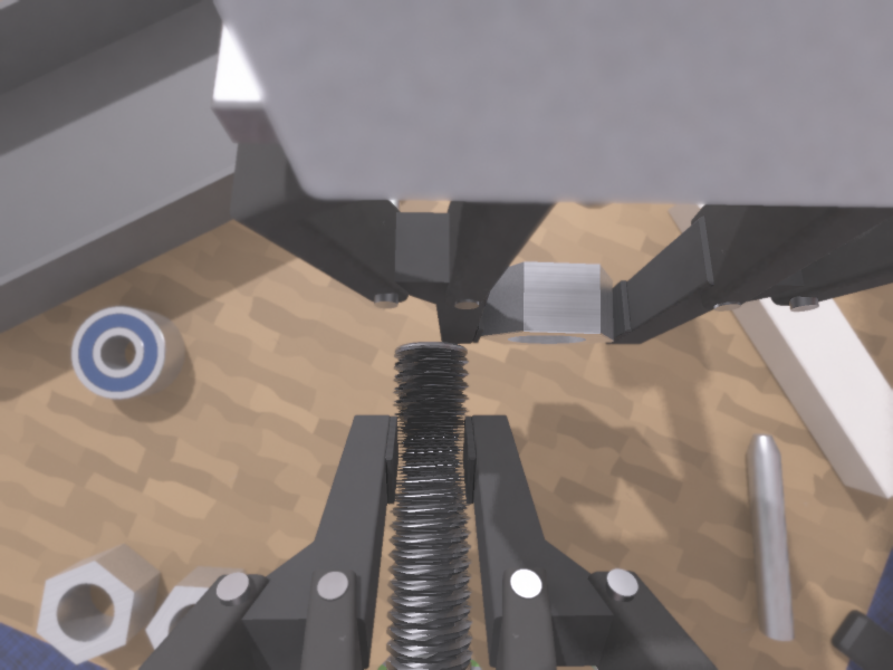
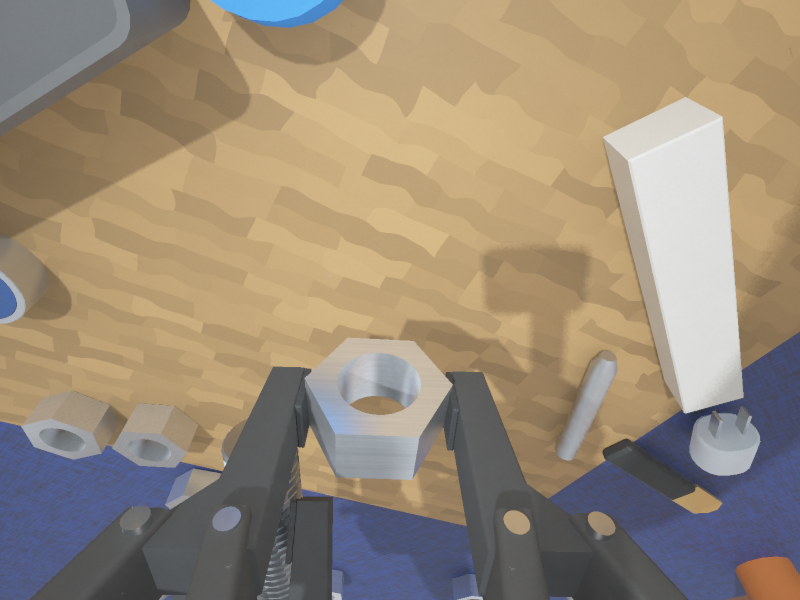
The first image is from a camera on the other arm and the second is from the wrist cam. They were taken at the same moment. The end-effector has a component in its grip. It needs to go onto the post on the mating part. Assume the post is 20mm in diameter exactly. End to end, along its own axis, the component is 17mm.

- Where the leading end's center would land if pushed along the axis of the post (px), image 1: [546, 351]

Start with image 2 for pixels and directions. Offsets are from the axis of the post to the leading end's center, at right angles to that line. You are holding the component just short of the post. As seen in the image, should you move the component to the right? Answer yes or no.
No

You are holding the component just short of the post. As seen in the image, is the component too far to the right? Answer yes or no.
Yes
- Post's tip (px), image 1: [431, 349]

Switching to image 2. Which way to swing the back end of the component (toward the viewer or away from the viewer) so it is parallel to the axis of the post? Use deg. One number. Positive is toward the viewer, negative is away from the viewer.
-8
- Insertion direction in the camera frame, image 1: [0.00, 0.97, -0.24]
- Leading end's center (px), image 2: [376, 425]
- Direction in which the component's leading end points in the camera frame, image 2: [-0.08, 0.81, 0.58]
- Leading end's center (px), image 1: [546, 339]
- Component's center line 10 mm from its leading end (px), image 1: [546, 303]
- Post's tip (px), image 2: [259, 438]
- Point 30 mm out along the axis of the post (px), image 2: [246, 346]
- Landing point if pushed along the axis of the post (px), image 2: [376, 434]

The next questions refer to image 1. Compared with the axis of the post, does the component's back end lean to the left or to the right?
Right

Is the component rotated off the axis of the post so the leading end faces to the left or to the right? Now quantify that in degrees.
2° left
